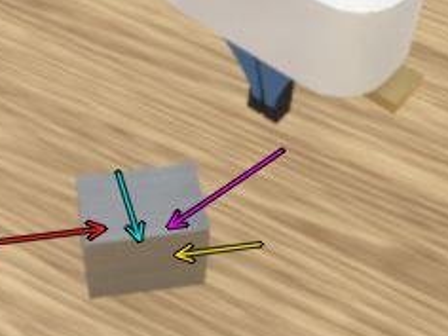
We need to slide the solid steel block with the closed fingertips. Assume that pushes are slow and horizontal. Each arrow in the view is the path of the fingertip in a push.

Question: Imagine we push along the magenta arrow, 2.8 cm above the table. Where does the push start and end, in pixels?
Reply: From [282, 150] to [169, 226]

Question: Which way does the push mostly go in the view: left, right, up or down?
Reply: left

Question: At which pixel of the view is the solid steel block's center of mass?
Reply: [141, 231]

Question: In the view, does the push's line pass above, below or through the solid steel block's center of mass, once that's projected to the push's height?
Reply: Below it

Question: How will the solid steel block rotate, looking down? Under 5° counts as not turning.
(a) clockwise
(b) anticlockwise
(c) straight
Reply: a
